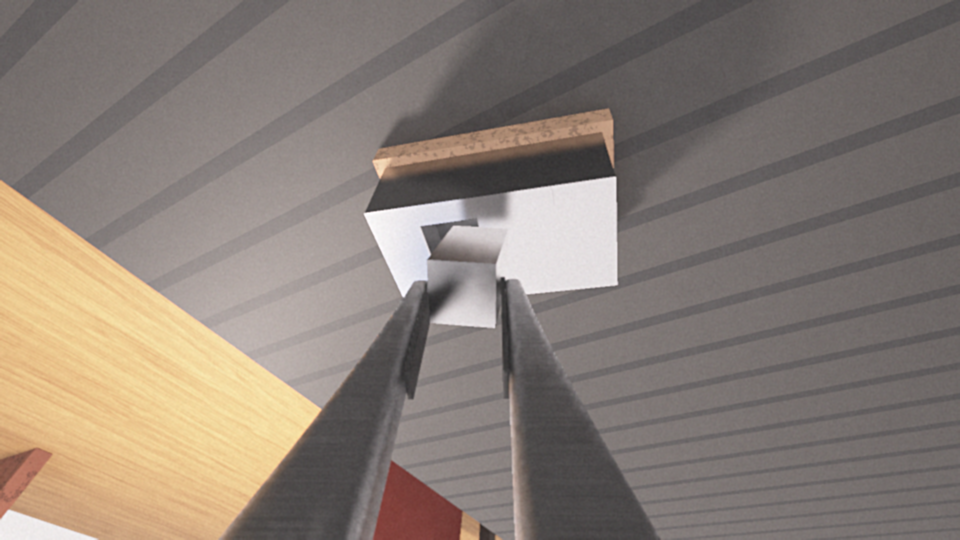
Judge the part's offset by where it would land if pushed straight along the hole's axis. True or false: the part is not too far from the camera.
True

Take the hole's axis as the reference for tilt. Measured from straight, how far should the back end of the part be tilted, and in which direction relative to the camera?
21°, away from the camera

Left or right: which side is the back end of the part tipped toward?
Left

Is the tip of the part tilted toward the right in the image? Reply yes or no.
yes

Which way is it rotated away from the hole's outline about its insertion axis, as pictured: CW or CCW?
CW

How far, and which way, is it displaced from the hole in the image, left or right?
7.6 mm right
